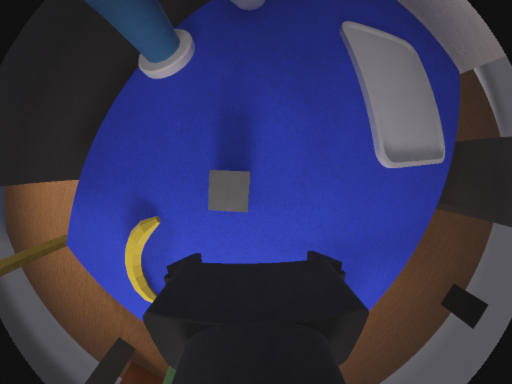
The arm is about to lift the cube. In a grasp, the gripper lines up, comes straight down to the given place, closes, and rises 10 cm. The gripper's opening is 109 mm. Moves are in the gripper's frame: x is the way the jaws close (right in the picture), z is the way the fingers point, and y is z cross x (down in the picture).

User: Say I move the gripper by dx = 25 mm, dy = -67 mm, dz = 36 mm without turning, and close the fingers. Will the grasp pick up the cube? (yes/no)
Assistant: no
